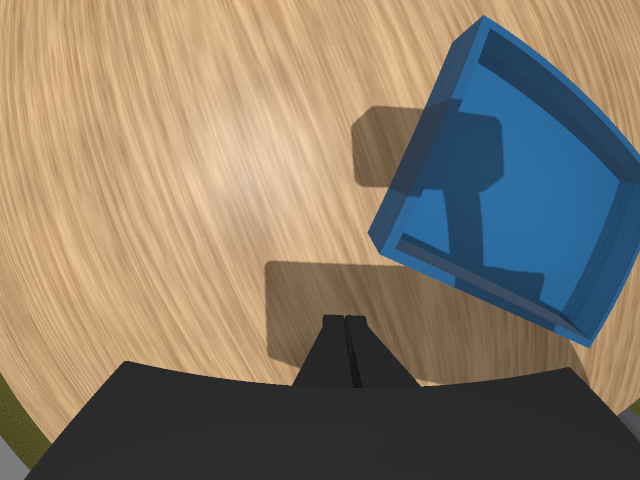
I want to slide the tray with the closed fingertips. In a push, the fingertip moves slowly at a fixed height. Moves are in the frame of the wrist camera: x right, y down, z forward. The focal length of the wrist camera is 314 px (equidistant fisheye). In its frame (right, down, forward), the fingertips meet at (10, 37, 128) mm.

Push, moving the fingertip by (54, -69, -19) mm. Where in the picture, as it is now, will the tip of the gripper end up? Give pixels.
(482, 159)

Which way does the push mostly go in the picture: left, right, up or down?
up

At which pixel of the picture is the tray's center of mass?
(538, 202)

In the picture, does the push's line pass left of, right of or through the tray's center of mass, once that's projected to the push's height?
Left of it

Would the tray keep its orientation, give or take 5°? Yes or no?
No
